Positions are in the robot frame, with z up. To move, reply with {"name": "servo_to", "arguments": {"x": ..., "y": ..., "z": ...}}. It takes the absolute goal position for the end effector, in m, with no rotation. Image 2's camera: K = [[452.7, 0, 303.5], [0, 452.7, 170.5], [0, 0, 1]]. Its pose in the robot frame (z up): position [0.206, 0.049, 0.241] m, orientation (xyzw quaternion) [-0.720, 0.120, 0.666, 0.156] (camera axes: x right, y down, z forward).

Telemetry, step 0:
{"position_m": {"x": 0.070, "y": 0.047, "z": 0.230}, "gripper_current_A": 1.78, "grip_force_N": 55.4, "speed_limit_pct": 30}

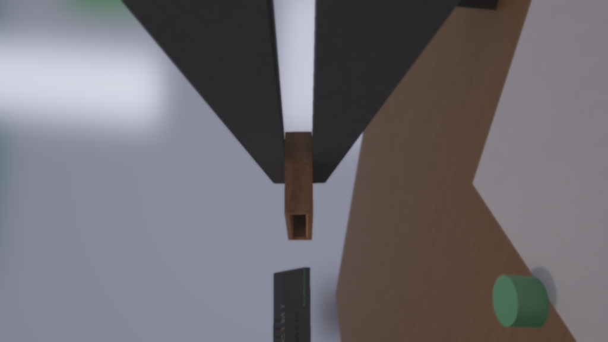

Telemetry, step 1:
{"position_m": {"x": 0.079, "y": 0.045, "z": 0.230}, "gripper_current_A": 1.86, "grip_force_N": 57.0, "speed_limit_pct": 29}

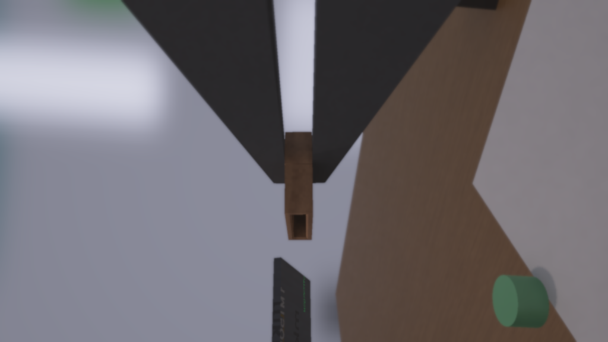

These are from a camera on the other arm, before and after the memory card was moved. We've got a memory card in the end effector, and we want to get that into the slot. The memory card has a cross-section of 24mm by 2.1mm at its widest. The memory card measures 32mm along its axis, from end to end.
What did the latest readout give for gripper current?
1.86 A
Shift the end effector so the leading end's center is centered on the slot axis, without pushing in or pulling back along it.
{"name": "servo_to", "arguments": {"x": 0.076, "y": 0.045, "z": 0.228}}
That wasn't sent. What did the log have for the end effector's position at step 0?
{"x": 0.070, "y": 0.047, "z": 0.230}
